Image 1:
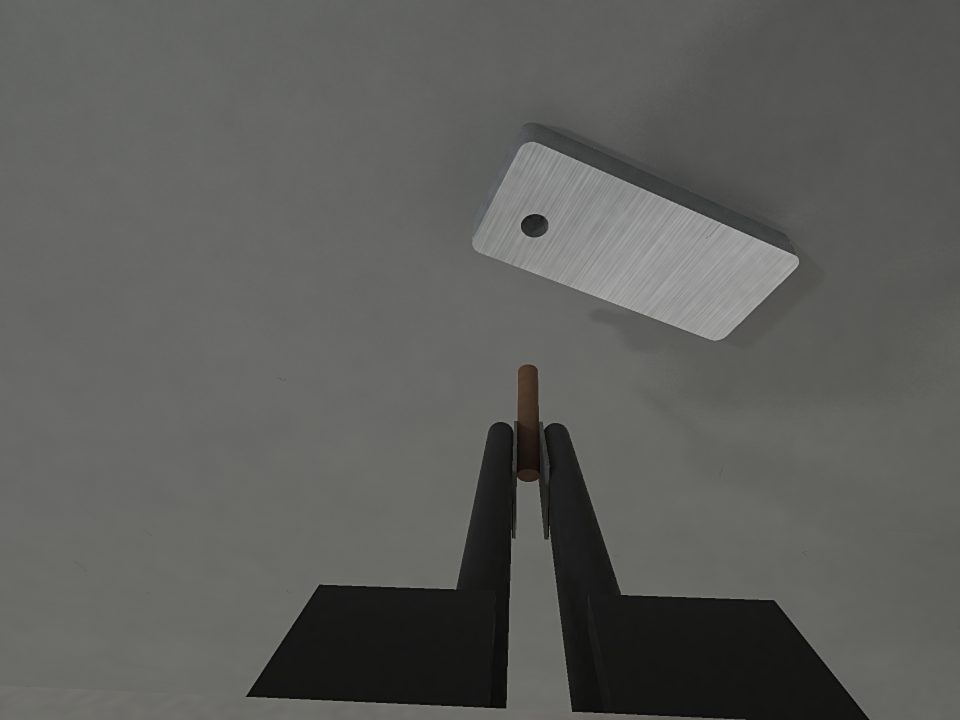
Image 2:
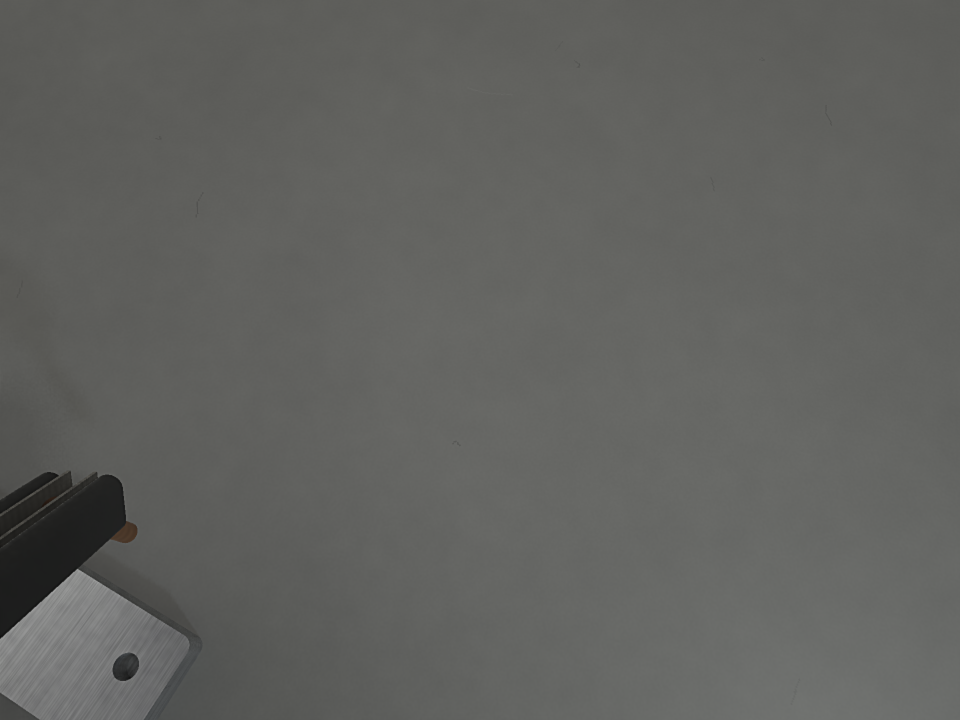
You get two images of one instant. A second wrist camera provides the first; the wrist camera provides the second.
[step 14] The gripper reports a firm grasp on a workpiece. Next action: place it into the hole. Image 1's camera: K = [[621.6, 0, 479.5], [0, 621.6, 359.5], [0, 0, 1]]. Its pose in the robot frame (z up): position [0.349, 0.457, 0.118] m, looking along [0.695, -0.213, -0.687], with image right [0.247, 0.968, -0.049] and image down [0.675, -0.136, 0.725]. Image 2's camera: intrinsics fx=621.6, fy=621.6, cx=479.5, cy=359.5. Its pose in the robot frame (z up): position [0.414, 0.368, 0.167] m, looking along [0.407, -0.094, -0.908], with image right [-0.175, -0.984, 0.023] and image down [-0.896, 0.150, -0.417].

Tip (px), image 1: (528, 371)
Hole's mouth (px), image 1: (534, 225)
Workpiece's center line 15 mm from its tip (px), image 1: (528, 424)
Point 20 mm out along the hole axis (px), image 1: (535, 287)
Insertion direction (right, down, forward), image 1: [0.05, -0.72, 0.69]
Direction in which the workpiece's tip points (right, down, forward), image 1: [0.05, -0.72, 0.69]
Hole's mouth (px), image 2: (125, 666)
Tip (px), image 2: (127, 532)
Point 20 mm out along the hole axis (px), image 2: (75, 669)
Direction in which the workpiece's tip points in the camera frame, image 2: [-0.02, 0.41, 0.91]
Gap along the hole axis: 16.3 mm
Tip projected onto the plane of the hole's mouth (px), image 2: (160, 543)
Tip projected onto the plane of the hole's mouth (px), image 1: (527, 321)
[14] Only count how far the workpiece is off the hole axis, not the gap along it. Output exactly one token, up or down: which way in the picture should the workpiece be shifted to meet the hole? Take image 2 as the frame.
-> down
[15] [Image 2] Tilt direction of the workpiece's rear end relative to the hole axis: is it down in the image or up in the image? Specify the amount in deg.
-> 0°
